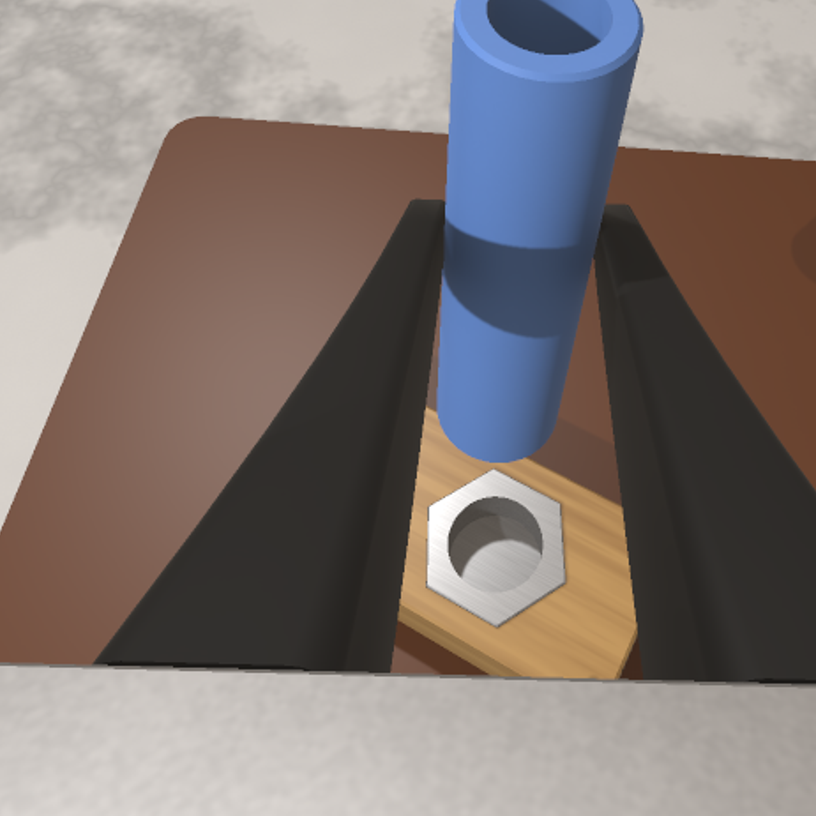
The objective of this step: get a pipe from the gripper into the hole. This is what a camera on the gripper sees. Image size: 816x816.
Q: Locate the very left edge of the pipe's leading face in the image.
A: (437, 403)
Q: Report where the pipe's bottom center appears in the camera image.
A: (497, 405)
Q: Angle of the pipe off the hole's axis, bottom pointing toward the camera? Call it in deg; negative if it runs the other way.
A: 1
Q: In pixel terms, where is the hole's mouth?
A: (495, 543)
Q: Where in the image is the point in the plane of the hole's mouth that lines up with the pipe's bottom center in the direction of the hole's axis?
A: (495, 548)
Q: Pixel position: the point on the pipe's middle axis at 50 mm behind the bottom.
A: (515, 267)
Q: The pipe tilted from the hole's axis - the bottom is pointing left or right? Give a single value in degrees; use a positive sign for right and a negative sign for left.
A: -3
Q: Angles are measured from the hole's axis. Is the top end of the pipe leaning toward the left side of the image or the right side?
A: Right side
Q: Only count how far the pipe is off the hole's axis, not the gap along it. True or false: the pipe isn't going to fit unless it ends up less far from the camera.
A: False
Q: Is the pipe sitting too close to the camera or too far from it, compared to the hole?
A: Too close
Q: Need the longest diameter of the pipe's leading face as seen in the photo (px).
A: 121 px
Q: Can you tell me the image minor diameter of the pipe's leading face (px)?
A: 109 px
